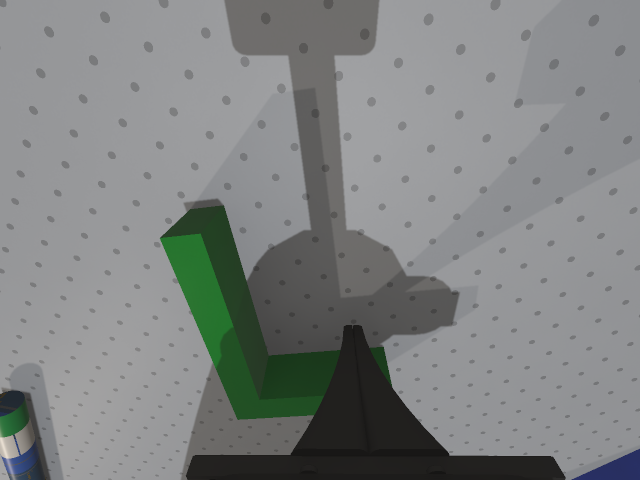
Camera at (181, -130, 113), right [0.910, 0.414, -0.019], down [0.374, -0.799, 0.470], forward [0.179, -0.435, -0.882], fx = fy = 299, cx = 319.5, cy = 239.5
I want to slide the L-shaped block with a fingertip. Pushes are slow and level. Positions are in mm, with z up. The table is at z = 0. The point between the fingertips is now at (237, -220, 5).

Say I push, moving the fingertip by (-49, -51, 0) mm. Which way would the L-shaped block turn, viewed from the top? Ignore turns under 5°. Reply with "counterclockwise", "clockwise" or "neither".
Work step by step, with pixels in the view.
The push goes from (352, 327) to (225, 363).
In the view, it goes mostly left.
The center of mass is at (270, 346). Projected to the push's height, it's at (272, 334).
The push's line passes below the center of mass.
Pushing left, below the center of mass, turns it clockwise.
Answer: clockwise

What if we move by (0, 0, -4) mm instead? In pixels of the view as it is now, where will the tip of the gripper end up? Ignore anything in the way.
(352, 322)

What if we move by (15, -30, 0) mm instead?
(351, 374)
